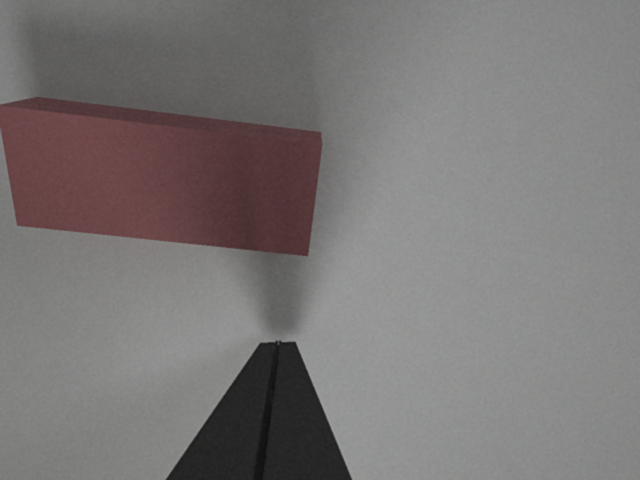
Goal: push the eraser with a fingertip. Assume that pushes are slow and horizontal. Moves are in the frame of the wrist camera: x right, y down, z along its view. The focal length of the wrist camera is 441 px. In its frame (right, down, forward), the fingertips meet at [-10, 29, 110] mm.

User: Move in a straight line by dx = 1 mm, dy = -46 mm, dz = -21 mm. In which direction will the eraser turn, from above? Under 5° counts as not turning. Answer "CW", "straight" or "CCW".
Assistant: CCW
